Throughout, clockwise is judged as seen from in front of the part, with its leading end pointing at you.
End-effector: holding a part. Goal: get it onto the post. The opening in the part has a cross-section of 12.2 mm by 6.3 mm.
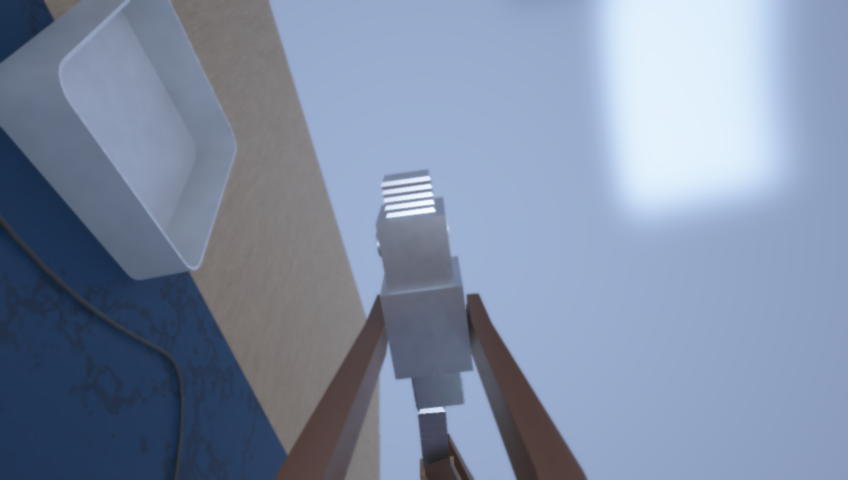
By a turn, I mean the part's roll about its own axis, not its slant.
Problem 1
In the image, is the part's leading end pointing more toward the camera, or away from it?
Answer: away
